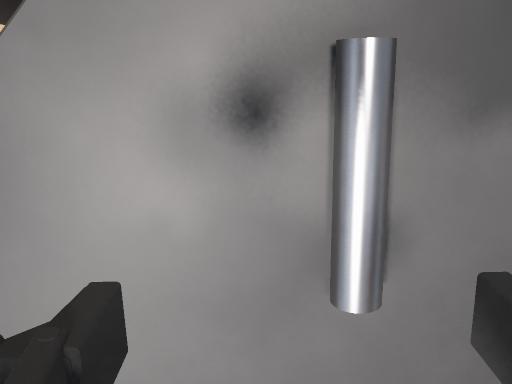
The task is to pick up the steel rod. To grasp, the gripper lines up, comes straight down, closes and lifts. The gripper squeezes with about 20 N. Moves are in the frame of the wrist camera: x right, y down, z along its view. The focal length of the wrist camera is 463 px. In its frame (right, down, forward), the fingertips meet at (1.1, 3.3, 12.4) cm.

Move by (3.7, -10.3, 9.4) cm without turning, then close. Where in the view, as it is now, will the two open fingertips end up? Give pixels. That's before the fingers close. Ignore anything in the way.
(260, 44) and (458, 38)

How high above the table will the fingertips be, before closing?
1.1 cm

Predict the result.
It swings in the fingers, since they grip too far from its center of mass.
